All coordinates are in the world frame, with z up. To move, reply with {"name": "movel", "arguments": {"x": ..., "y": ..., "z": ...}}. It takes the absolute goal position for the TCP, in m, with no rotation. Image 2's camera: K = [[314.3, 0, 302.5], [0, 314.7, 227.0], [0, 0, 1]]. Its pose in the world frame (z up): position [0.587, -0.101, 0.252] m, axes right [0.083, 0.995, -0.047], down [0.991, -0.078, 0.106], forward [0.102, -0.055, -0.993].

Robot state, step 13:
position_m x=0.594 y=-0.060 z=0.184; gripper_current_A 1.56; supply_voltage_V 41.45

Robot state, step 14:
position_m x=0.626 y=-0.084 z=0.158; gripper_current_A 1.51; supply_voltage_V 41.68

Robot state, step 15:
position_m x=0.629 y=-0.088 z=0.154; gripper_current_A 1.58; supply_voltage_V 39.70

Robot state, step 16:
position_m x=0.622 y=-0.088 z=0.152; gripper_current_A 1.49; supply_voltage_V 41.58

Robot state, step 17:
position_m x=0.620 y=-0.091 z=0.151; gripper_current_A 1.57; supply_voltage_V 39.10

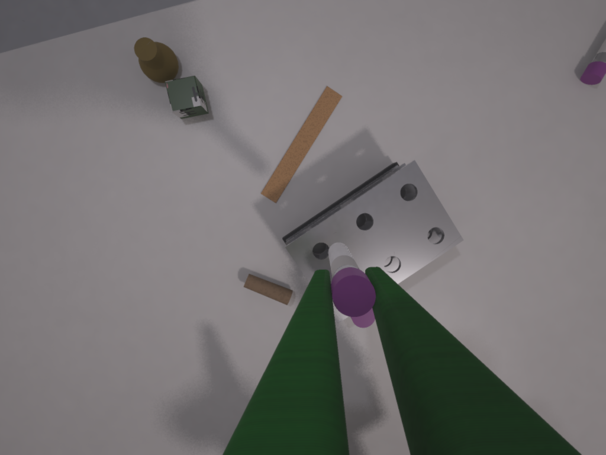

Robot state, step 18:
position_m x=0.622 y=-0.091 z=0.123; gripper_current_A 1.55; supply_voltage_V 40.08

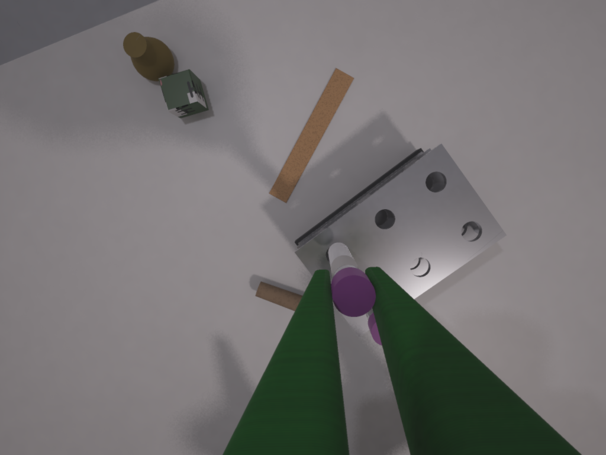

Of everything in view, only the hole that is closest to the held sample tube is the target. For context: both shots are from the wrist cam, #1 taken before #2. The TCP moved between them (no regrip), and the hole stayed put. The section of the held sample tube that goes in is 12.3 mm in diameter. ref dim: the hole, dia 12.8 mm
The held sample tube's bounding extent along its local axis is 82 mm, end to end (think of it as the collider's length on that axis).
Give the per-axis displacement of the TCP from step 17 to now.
x=0.002 y=0.000 z=-0.028

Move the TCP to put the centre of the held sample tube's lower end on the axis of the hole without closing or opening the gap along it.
{"name": "movel", "arguments": {"x": 0.626, "y": -0.092, "z": 0.123}}

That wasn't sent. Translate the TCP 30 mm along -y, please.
{"name": "movel", "arguments": {"x": 0.622, "y": -0.121, "z": 0.123}}

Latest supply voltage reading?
40.08 V
